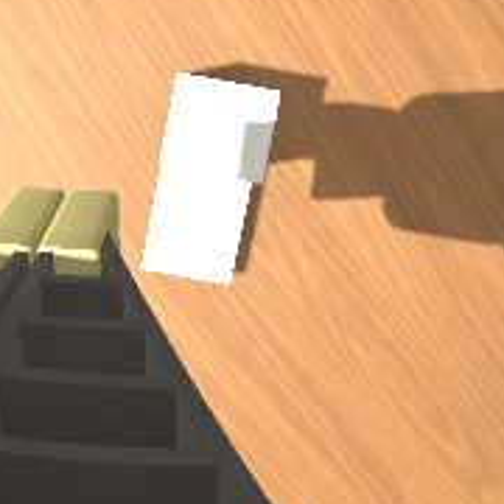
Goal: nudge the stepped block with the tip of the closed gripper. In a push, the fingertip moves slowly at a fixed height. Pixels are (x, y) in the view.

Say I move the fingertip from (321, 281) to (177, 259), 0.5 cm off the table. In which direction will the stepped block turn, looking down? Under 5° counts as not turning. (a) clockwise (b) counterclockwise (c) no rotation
a

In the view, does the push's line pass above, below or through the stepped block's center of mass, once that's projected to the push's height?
Below it

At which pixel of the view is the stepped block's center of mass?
(210, 155)

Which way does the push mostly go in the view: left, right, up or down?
left
